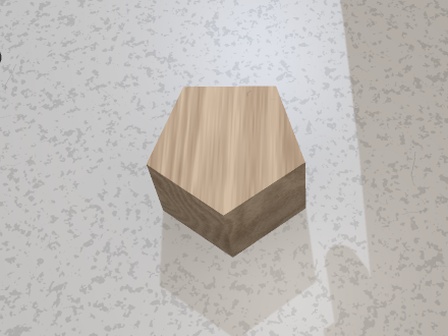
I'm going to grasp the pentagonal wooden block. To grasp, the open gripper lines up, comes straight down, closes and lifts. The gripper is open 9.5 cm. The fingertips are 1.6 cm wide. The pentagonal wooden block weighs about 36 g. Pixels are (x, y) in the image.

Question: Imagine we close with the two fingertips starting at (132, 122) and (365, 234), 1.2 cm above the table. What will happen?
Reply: It's held firmly, and lifts cleanly.
